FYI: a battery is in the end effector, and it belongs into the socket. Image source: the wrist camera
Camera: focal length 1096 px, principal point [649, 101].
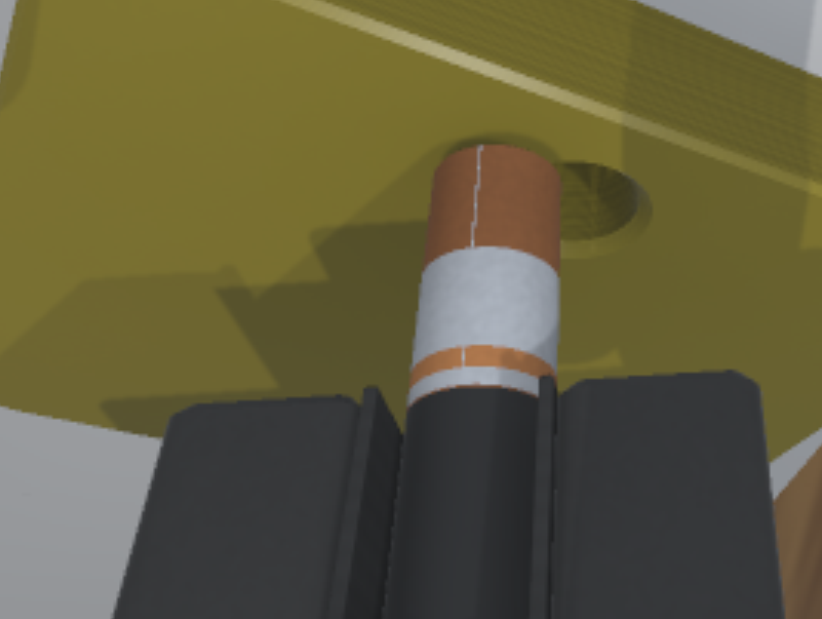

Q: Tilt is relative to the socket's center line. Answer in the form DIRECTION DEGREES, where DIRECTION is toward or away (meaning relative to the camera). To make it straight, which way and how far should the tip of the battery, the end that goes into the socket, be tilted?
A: away 2.4
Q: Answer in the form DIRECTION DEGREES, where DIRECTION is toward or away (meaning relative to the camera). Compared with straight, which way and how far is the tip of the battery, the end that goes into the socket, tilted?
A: toward 2.4
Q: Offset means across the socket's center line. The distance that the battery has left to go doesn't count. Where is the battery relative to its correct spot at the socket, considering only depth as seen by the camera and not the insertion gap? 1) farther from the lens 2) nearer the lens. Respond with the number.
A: 2
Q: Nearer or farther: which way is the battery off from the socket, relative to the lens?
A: Nearer
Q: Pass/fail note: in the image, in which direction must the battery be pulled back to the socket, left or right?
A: Right
